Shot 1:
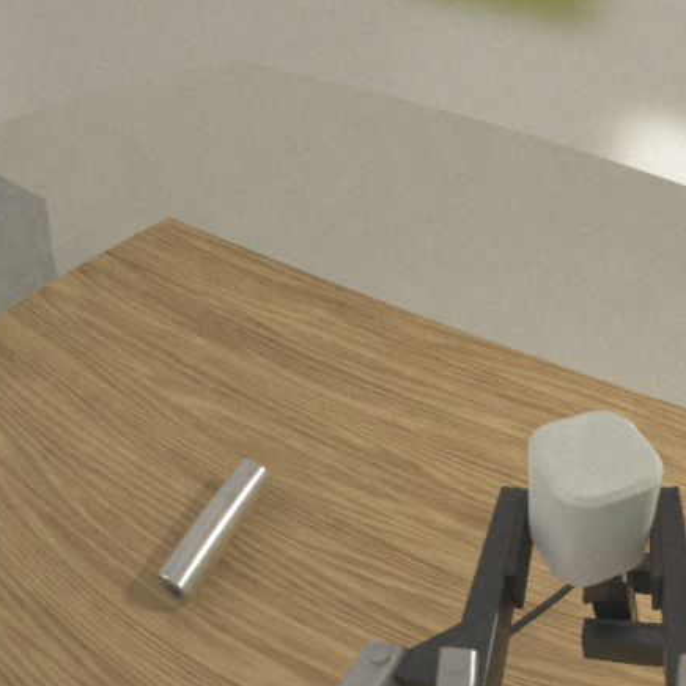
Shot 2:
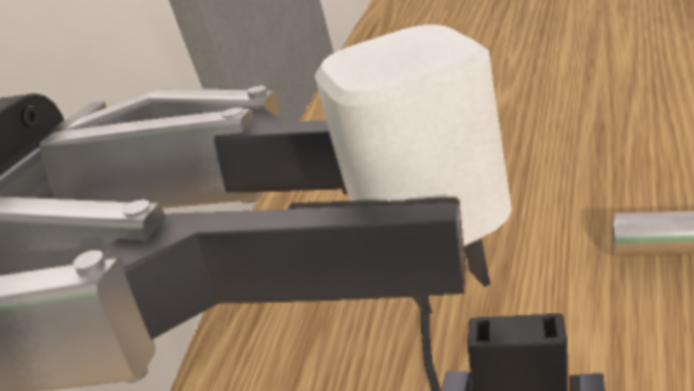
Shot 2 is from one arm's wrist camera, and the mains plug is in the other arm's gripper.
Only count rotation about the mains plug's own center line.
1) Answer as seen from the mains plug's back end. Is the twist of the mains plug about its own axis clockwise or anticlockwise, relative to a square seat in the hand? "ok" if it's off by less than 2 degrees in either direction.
Anticlockwise

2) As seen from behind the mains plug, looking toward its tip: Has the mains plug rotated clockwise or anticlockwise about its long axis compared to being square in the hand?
Anticlockwise

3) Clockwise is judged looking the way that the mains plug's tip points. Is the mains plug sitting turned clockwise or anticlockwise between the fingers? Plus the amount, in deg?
Anticlockwise, 30 degrees
